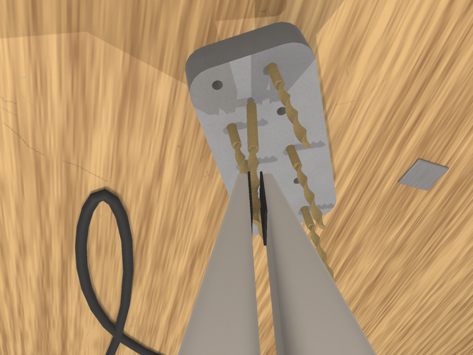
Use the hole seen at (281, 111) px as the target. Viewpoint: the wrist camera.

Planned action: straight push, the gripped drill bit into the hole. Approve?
Not yet. Tilt the gripped drill bit's back end 9.5° right and 4.5° away from the camera, pivoting on its leading end. Shift the gripped drill bit 10.2 mm right and 10.5 mm away from the camera. Then slide it straight in.
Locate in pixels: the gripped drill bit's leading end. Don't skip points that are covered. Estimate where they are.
(251, 105)
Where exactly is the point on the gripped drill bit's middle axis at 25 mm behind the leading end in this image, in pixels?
(253, 146)
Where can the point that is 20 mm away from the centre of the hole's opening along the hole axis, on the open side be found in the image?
(295, 142)
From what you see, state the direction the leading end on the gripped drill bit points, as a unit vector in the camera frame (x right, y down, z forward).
[0.00, -0.68, 0.73]
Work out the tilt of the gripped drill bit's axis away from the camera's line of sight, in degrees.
34.6
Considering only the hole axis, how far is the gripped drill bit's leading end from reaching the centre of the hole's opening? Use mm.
2.7 mm
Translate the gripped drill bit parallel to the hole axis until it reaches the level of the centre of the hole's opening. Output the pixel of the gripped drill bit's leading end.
(250, 101)
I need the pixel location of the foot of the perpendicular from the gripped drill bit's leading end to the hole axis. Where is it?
(283, 115)
